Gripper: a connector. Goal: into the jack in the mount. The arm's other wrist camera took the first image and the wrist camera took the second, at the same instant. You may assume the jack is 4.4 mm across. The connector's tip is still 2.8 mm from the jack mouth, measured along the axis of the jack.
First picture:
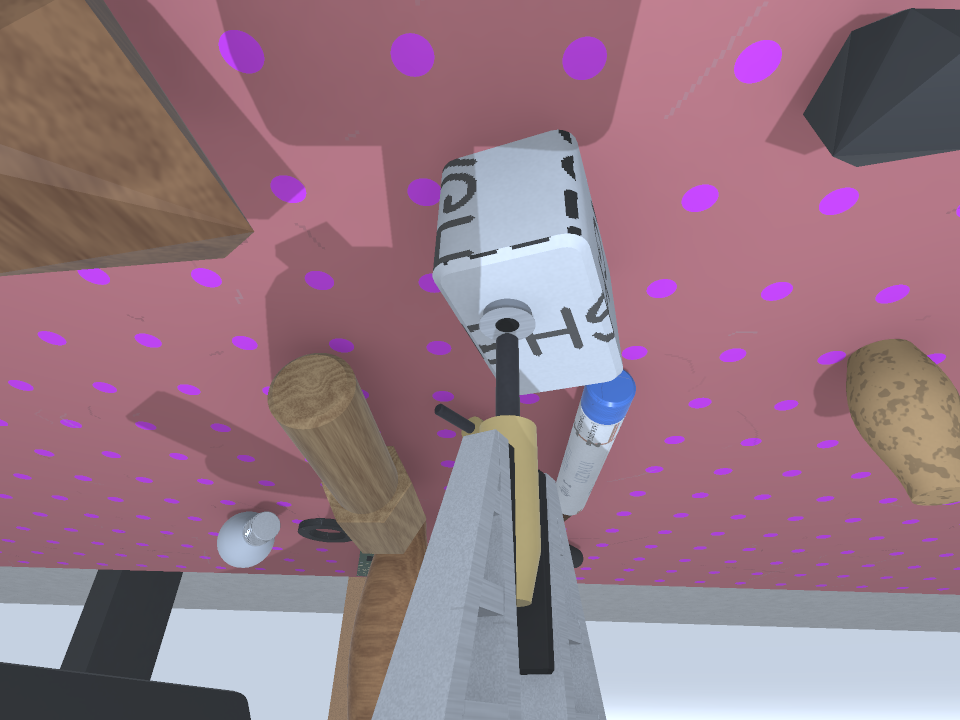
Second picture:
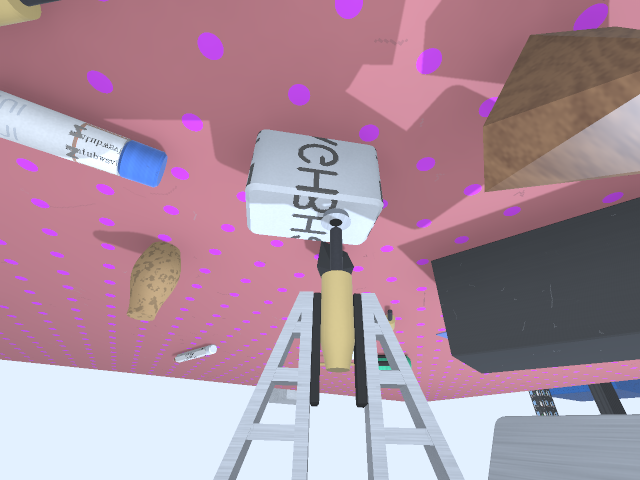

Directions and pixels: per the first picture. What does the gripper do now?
It's lined up and straight, so push it straight in.
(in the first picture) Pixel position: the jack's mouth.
(507, 325)
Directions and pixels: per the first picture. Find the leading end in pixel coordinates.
(507, 337)
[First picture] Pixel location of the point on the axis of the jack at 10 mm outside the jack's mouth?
(507, 371)
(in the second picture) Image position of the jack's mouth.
(335, 222)
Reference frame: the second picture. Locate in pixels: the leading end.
(336, 229)
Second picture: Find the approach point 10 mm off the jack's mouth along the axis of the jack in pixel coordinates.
(336, 247)
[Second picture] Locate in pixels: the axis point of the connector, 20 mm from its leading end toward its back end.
(336, 283)
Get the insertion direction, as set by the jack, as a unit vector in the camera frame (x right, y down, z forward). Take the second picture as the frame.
[0.02, -0.83, 0.56]
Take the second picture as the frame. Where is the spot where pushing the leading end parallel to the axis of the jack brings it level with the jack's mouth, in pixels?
(335, 222)
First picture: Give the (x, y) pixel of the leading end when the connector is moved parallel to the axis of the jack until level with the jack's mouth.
(507, 325)
